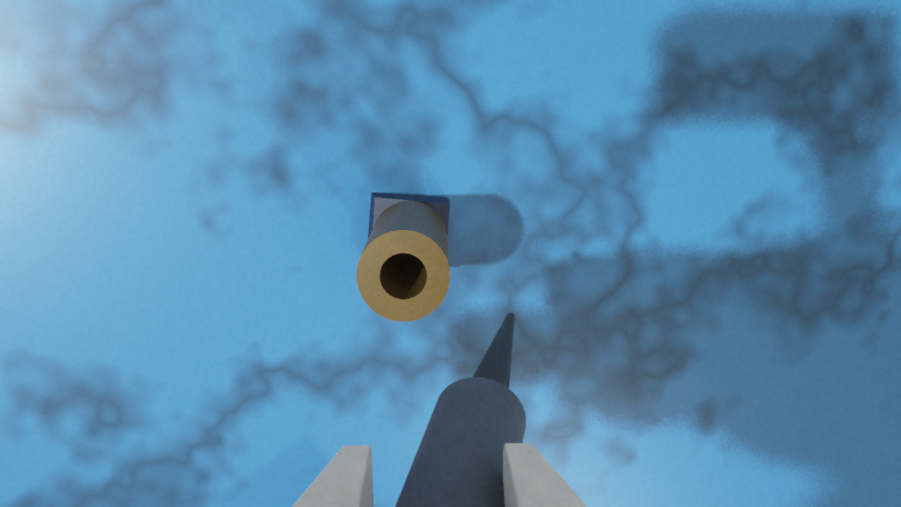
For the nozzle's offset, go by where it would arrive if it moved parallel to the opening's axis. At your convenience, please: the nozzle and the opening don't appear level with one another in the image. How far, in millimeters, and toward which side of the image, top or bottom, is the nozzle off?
Toward the bottom, 7.0 mm

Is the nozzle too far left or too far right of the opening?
right

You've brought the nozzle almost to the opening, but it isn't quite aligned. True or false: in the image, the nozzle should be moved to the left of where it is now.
True

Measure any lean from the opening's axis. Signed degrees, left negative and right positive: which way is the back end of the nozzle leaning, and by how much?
-12°

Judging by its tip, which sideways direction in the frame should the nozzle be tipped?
Left

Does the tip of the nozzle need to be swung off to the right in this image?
No.

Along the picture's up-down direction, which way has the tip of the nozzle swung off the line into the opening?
Upward

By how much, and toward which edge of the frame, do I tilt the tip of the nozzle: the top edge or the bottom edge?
11° toward the bottom edge

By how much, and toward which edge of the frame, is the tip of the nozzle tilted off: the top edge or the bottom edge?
11° toward the top edge
